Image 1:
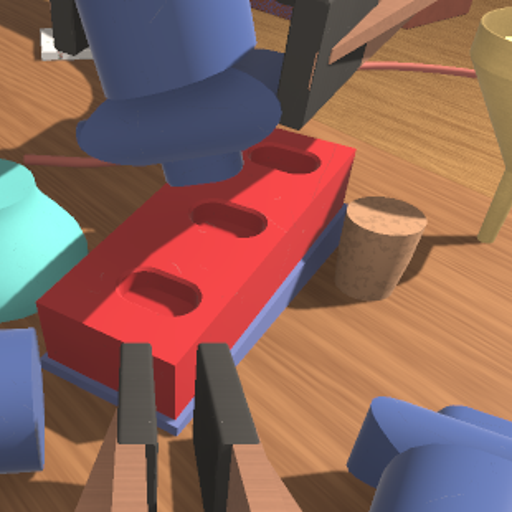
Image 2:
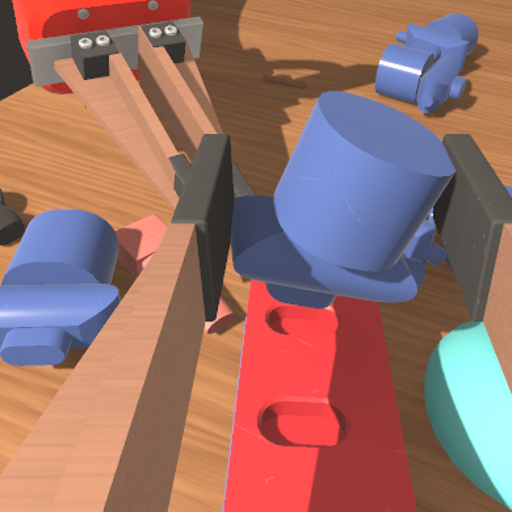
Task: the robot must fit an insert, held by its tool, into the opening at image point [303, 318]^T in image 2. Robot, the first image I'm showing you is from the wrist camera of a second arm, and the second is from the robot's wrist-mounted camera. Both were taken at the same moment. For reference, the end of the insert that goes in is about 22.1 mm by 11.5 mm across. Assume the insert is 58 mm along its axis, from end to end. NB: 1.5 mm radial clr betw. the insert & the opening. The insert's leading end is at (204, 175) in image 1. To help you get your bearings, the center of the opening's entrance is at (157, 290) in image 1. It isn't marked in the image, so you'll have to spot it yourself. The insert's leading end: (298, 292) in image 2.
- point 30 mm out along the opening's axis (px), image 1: (155, 201)
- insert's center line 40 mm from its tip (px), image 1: (165, 11)
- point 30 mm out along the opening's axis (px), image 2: (309, 249)
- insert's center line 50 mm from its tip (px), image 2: (373, 156)
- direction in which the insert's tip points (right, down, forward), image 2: [-0.38, 0.79, 0.48]
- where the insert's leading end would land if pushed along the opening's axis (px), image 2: (292, 359)
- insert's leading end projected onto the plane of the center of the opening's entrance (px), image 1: (201, 258)
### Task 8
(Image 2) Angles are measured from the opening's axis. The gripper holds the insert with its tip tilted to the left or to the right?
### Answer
The tip is tilted to the left.
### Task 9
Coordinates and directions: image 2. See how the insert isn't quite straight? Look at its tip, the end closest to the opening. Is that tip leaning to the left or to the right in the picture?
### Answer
Left
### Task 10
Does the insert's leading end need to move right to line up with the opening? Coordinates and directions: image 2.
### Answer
yes
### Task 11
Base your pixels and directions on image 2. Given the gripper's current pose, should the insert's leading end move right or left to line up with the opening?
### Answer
right
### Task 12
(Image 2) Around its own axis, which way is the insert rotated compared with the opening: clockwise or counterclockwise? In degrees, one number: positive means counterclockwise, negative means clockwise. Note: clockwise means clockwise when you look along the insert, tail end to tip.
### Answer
10.9
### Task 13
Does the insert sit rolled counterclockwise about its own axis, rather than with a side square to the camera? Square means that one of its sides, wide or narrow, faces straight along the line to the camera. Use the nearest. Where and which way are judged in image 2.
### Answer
yes
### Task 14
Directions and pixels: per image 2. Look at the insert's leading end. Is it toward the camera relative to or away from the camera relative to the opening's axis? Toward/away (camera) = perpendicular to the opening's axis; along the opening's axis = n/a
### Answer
toward
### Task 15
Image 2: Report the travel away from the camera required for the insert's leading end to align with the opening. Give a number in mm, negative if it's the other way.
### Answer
19.3
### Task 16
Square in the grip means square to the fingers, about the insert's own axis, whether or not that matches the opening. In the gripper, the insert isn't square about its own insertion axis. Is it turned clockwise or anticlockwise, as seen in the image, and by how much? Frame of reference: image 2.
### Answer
anticlockwise, 10.5°
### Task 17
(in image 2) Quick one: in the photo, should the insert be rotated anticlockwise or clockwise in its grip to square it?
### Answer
It should be rotated clockwise in its grip.
